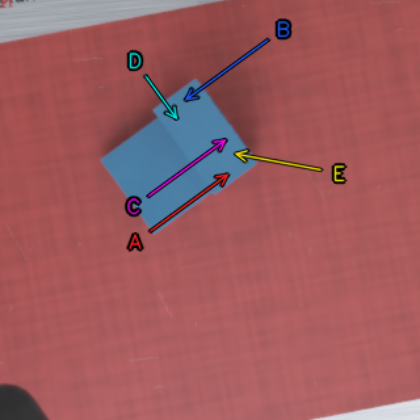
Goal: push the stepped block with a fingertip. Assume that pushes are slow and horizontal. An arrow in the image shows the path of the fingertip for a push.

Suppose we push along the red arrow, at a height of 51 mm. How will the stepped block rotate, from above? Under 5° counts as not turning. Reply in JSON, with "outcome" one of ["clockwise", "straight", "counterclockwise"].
{"outcome": "counterclockwise"}
